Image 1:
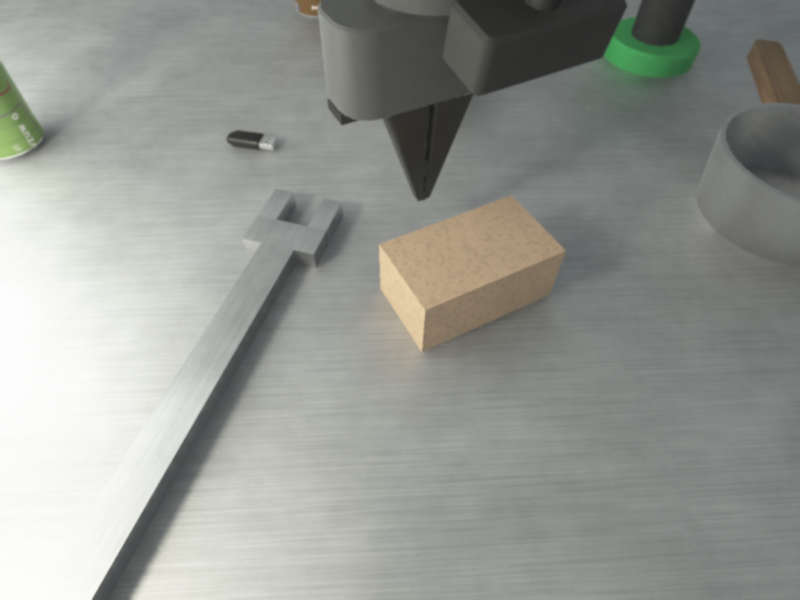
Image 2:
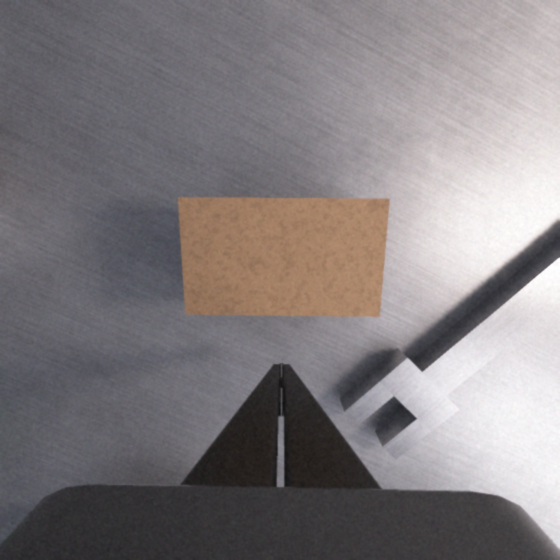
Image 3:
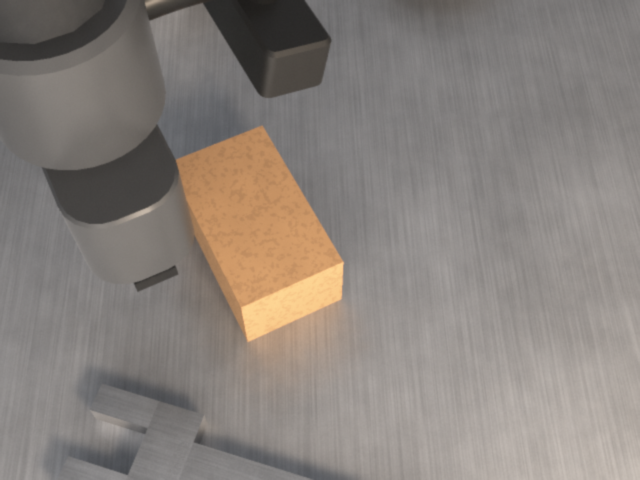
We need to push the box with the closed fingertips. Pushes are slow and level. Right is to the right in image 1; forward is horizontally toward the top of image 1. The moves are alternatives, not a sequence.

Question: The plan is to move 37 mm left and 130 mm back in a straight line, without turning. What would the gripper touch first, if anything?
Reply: The box

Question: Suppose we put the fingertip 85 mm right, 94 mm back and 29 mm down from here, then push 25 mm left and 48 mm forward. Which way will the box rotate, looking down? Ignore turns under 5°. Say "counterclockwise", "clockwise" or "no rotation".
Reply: counterclockwise

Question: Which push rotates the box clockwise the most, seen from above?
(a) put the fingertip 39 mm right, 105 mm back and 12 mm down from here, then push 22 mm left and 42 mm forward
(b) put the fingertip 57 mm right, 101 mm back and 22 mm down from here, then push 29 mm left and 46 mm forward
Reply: (a)

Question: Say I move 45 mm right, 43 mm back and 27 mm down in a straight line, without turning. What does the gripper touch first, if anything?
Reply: The box

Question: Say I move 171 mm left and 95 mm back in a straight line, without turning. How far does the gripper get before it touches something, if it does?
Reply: All the way

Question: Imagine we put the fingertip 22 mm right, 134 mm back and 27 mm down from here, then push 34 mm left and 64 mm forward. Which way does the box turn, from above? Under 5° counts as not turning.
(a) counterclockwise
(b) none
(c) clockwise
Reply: c

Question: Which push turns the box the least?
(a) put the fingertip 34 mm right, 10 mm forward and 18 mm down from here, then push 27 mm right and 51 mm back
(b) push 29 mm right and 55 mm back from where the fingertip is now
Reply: (b)

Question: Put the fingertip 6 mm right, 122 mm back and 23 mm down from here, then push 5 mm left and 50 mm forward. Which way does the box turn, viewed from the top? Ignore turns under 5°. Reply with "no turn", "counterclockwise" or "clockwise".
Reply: clockwise

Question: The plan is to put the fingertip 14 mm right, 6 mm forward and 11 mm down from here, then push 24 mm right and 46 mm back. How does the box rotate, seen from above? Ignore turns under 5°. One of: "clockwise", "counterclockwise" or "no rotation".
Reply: clockwise
